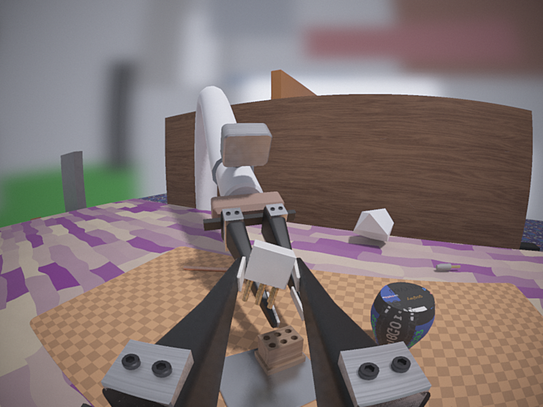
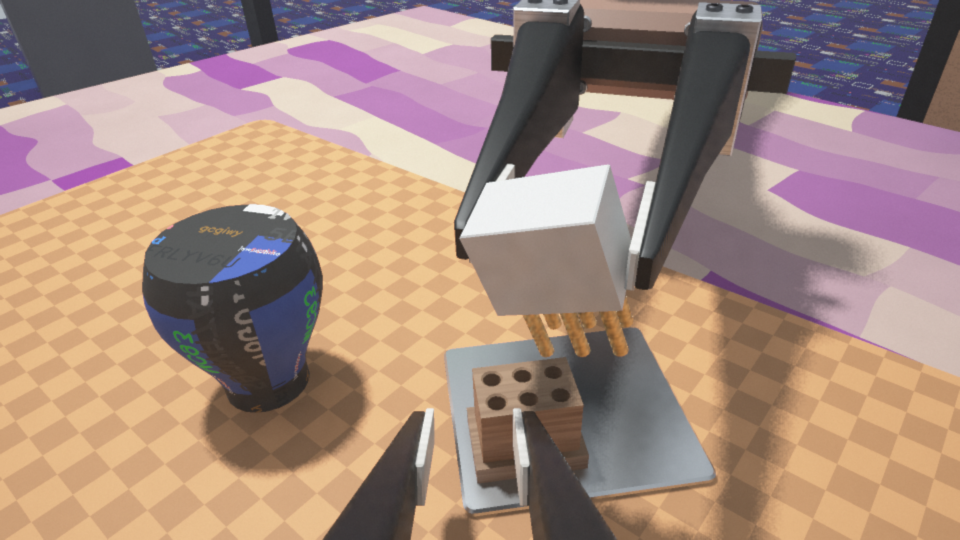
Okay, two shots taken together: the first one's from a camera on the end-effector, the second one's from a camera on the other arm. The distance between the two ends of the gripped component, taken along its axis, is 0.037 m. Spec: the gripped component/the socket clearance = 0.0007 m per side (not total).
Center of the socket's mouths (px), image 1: (280, 337)
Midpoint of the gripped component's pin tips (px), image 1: (257, 301)
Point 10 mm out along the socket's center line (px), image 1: (280, 326)
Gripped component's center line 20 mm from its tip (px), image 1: (266, 273)
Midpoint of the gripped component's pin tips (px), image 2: (586, 337)
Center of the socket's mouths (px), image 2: (525, 386)
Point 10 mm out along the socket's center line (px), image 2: (526, 356)
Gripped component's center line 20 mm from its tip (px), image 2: (560, 268)
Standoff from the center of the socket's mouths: 25.5 mm
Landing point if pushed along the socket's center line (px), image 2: (579, 417)
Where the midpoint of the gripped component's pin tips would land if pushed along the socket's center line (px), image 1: (258, 331)

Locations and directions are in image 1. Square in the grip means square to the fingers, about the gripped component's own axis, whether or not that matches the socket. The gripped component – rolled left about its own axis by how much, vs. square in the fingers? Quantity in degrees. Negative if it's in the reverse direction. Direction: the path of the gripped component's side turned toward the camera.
-1

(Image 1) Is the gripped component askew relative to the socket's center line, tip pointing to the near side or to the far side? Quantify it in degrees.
9° to the near side

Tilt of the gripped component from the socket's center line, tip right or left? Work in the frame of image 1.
Left

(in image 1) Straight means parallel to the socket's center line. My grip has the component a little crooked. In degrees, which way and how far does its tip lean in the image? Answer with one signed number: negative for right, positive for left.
17°

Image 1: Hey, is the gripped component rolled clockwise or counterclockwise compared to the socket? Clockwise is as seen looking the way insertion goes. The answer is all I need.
Clockwise

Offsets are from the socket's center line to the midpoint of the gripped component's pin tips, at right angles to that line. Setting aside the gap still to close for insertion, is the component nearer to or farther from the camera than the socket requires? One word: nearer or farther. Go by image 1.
farther

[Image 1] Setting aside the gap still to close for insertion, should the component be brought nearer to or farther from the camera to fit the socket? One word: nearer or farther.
nearer

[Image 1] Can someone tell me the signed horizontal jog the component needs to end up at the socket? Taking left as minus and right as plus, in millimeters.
+14.9 mm

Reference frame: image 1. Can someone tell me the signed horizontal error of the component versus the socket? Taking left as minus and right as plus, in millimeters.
-14.9 mm

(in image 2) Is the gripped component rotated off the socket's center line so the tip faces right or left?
Right

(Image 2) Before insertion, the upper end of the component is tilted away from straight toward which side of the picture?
Left
